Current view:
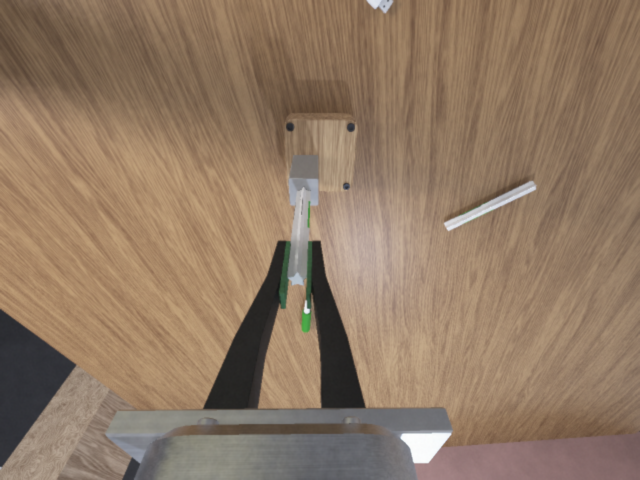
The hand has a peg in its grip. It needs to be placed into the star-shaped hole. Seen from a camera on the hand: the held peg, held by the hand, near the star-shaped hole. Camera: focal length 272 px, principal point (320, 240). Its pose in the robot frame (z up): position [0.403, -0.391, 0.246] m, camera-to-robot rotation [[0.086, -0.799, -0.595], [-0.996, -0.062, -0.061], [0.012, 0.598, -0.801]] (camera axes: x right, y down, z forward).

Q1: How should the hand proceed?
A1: It's lined up and straight, so guide it straight in.

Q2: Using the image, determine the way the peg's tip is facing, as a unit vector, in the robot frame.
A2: [0.00, 0.00, -1.00]

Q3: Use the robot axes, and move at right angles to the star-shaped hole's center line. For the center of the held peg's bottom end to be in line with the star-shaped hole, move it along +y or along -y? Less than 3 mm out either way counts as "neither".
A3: neither

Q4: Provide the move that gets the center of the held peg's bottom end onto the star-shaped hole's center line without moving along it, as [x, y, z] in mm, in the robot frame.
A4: [0.0, 0.0, 0.0]

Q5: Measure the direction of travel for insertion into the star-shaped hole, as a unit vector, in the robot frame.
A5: [0.00, 0.00, -1.00]
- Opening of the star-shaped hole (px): (303, 192)
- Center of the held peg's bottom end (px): (303, 192)
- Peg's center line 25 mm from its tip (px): (302, 210)
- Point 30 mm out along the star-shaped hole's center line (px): (302, 214)
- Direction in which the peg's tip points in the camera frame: [-0.01, -0.60, 0.80]
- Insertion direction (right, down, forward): [-0.01, -0.60, 0.80]
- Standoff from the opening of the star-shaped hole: 0.1 mm
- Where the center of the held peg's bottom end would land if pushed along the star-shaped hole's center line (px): (303, 192)
